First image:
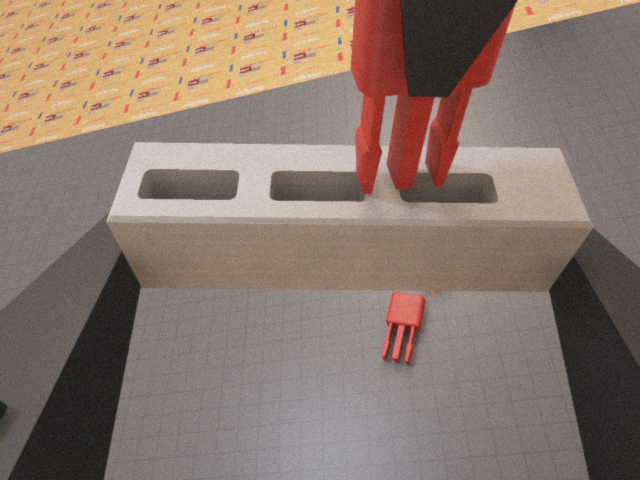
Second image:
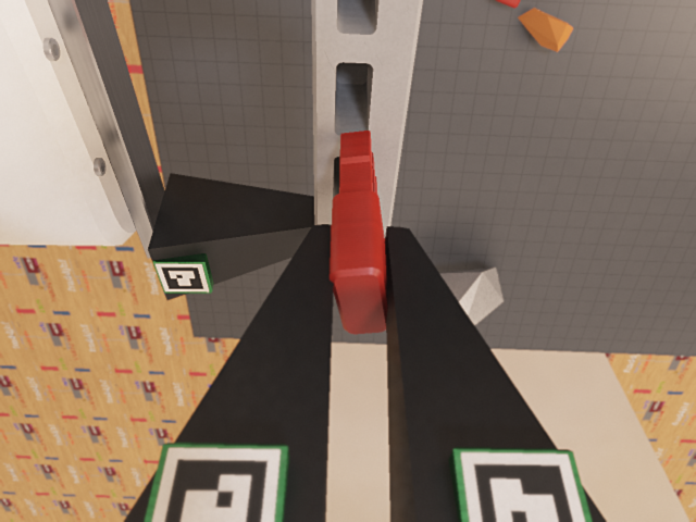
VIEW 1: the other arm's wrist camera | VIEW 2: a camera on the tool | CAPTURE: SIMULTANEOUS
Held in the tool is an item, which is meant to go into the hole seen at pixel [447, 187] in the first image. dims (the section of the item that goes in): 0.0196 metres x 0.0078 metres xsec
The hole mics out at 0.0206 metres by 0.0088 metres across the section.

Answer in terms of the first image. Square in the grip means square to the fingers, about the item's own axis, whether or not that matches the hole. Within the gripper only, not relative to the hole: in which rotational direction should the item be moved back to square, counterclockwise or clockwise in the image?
Clockwise
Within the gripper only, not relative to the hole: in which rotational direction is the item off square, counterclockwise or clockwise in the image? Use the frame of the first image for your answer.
Counterclockwise
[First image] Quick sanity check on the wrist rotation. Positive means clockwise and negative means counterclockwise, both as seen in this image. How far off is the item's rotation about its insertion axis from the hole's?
-10°
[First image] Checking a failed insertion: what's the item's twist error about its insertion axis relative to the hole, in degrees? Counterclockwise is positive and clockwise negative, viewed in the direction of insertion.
10°
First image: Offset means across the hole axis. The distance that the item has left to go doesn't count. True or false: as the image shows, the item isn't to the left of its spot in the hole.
False
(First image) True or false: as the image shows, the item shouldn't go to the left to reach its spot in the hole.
True
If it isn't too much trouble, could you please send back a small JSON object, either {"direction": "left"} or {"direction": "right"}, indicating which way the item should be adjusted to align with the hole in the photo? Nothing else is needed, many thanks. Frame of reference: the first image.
{"direction": "right"}
